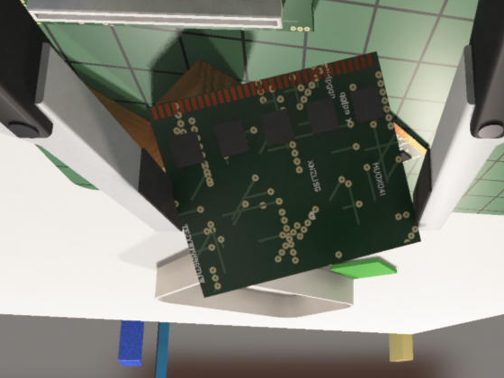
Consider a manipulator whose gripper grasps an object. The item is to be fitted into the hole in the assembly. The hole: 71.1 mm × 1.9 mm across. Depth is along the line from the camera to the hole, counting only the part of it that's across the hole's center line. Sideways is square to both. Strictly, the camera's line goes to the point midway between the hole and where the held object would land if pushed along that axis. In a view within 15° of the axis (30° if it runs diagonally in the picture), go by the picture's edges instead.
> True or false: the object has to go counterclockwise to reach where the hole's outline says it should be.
False.
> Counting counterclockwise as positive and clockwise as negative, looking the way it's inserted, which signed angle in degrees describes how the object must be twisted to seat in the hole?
-2°
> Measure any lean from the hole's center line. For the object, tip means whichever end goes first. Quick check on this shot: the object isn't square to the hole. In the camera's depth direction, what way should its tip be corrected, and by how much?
Away from the camera, 12°
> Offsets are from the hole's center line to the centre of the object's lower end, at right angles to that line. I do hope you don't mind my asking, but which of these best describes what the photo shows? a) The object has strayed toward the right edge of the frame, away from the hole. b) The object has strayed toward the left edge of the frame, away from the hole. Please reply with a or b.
a
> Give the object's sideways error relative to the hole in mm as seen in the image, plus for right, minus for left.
+30.3 mm
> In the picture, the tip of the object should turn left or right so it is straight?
right
